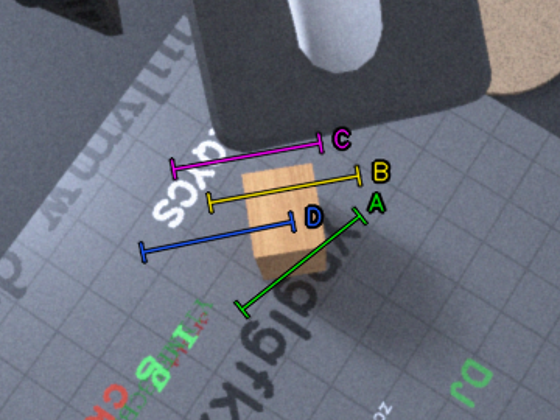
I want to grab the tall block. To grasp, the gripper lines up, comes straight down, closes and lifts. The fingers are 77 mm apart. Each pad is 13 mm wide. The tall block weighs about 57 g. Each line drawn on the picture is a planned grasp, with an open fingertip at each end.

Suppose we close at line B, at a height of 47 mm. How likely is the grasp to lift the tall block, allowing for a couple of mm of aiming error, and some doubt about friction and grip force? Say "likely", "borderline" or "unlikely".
likely
